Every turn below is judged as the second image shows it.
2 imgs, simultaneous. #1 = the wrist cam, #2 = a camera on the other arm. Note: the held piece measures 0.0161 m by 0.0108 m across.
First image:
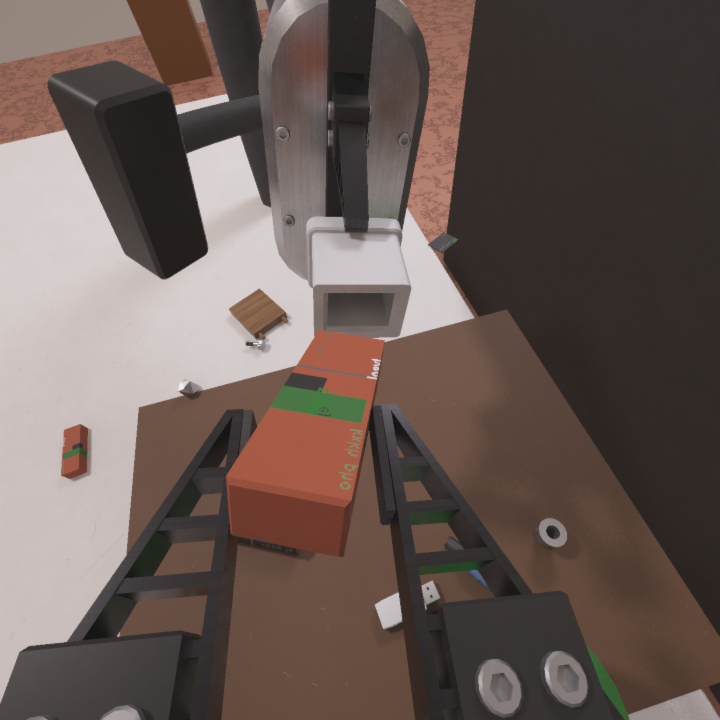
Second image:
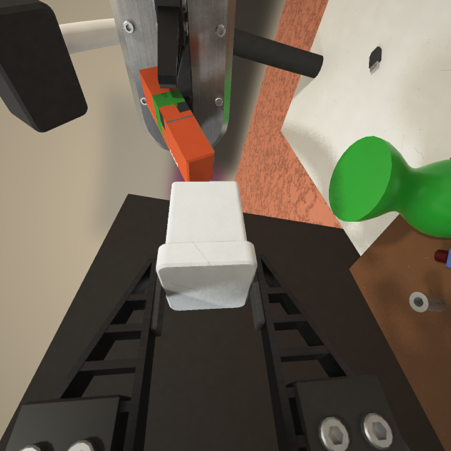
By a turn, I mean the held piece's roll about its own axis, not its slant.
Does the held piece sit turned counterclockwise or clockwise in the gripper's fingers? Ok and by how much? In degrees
4° counterclockwise
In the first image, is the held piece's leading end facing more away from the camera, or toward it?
away
